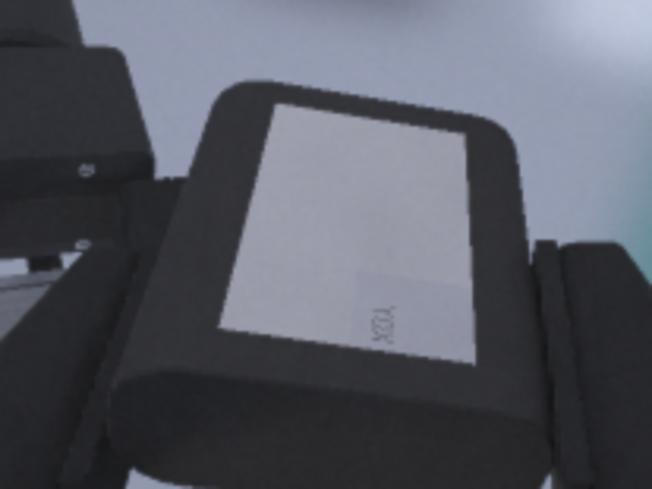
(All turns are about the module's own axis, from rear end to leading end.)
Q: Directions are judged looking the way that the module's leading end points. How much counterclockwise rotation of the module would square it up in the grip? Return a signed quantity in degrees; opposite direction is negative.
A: +13
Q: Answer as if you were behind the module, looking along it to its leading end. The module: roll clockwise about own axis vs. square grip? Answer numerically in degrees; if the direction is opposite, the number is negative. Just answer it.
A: +13
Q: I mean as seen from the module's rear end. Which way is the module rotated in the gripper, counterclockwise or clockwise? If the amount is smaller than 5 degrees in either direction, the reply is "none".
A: clockwise
